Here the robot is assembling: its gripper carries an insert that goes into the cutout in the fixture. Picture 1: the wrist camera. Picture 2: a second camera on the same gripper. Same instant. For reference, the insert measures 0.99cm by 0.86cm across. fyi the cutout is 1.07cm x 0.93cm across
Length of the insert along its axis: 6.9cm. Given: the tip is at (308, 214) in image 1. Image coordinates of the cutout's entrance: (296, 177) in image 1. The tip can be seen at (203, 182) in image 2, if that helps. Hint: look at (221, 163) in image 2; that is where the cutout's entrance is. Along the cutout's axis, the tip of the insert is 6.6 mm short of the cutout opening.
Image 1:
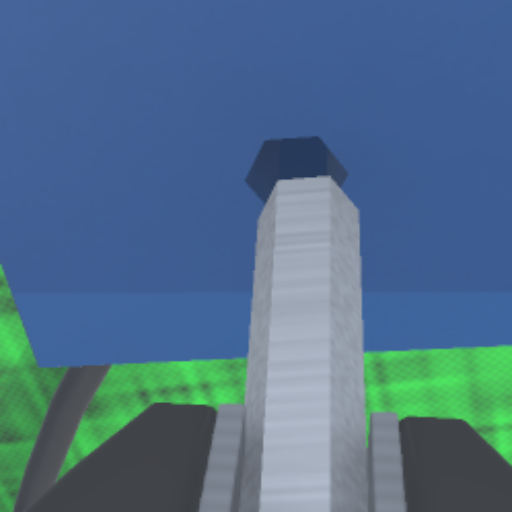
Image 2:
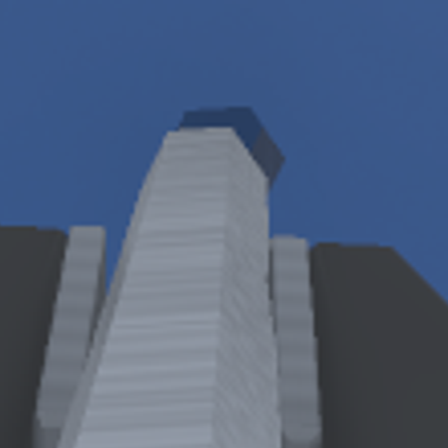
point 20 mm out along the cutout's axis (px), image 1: (288, 307)
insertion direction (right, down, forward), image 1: [0.06, -0.71, 0.70]
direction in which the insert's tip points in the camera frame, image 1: [0.04, -0.71, 0.70]
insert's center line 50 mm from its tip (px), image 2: (172, 409)
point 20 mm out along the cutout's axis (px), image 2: (221, 219)
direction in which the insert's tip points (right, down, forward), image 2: [0.08, -0.22, 0.97]
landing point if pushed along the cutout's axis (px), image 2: (205, 165)
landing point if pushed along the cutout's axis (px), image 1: (310, 175)

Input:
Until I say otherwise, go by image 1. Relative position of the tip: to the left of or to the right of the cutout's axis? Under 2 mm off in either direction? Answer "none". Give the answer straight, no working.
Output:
none
